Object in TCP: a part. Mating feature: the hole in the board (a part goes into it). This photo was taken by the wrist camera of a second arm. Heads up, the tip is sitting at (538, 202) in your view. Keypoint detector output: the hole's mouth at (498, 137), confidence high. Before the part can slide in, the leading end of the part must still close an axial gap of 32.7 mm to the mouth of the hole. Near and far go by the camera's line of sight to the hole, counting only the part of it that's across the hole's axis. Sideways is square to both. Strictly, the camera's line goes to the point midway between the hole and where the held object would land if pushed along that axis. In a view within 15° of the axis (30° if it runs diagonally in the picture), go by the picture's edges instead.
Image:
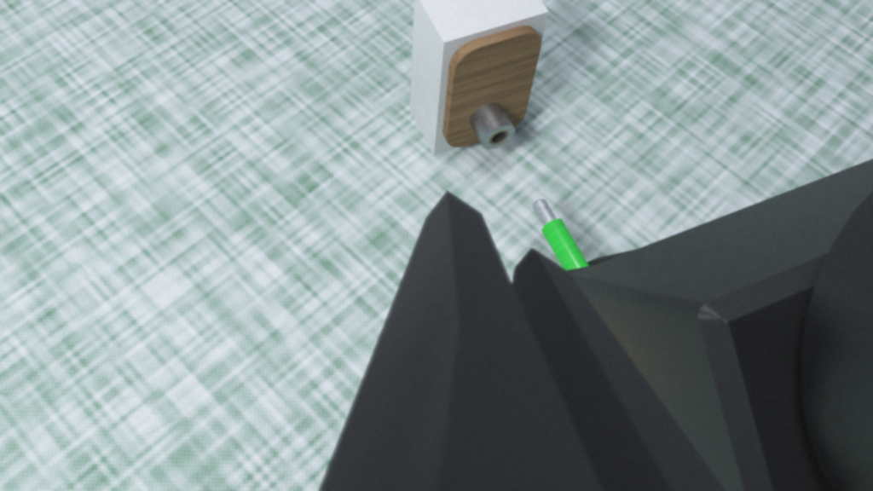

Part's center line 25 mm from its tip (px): (569, 256)
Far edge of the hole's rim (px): (500, 140)
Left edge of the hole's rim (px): (491, 141)
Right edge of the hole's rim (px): (505, 133)
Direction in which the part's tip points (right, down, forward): [-0.41, -0.81, 0.43]
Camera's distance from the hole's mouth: 33.5 cm
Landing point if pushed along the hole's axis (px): (499, 136)
